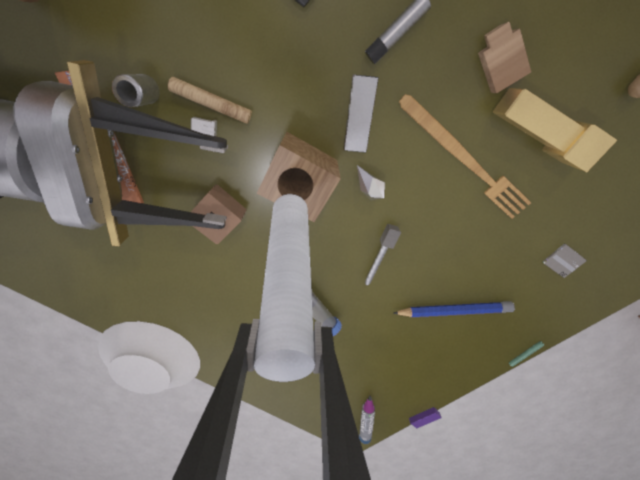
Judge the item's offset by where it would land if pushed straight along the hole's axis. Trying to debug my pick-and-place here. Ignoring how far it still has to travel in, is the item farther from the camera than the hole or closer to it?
Farther
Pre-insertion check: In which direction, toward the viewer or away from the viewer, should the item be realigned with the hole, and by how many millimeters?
Toward the viewer, 5.0 mm
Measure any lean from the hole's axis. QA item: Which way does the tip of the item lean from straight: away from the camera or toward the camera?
The tip leans 7.6° toward the camera.
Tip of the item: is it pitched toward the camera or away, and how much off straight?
Toward, 7.6°
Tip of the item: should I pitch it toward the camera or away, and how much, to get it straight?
Away, 7.6°
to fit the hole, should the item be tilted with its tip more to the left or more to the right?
right
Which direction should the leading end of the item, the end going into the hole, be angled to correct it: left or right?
right
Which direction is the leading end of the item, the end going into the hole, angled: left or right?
left
